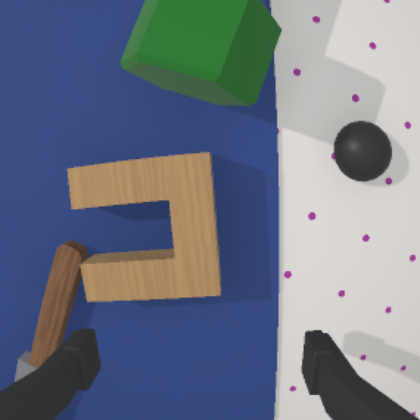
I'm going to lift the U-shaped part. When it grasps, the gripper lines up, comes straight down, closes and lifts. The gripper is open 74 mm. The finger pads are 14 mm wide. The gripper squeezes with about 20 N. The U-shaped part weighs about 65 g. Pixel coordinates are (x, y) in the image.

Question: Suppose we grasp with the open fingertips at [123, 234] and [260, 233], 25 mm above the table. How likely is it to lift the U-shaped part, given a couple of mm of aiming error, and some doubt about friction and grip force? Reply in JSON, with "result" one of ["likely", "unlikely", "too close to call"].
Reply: {"result": "too close to call"}
